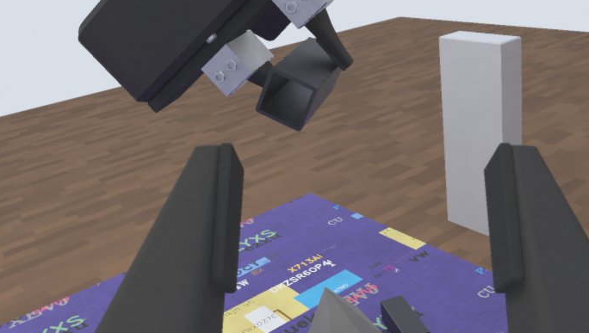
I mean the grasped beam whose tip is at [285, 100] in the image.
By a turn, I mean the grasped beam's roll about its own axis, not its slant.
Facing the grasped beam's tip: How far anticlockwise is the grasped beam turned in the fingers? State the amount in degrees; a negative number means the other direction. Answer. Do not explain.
24
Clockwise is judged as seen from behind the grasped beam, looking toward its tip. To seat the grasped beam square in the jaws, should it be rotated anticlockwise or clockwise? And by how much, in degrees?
anticlockwise, 24°
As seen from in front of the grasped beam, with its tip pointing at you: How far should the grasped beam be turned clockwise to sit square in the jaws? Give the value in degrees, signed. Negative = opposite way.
24
